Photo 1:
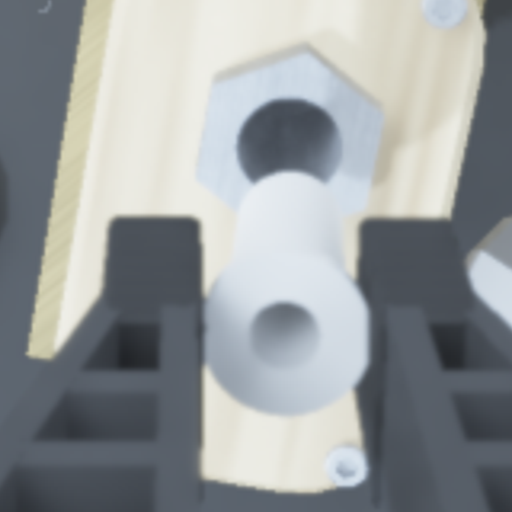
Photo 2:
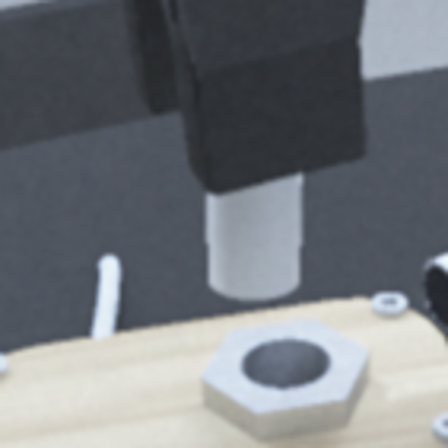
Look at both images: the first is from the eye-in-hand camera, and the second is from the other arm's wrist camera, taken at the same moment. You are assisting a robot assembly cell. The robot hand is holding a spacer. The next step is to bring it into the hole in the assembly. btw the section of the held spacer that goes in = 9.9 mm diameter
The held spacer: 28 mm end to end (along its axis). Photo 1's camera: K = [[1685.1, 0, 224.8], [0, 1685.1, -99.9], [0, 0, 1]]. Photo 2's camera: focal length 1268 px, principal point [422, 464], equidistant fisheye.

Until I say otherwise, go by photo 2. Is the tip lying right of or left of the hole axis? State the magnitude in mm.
Left, 3.0 mm

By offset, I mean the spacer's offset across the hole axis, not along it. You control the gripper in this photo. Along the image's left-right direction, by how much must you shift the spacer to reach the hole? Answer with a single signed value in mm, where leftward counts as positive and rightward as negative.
-3.0 mm

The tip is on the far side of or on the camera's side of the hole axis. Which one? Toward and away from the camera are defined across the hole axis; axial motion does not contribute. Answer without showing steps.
Camera's side

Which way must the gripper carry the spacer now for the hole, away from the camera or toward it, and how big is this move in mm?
Away from the camera, 0.9 mm.

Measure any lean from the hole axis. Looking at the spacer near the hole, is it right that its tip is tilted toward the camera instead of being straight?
Yes

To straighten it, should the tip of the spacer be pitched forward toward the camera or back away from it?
The tip should be pitched back away from the camera.

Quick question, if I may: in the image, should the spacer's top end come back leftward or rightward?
It should come back 4° leftward.

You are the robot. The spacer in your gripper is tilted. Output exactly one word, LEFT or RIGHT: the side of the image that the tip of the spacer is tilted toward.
LEFT
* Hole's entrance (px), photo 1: [289, 148]
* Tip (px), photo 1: [290, 223]
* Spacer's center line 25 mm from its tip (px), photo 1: [285, 322]
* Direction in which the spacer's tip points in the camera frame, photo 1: [0.06, -0.12, 0.99]
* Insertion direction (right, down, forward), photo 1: [0.01, -0.20, 0.98]
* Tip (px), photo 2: [254, 279]
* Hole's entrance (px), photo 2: [285, 363]
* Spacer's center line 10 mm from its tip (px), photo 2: [254, 195]
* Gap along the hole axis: 12.0 mm
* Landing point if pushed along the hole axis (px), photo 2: [260, 369]
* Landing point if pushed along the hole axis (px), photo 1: [287, 177]

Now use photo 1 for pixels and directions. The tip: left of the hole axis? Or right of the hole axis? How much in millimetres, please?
Left, 0.4 mm

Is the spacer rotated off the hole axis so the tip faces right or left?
Right

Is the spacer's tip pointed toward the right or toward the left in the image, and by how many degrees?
Toward the right, 2°
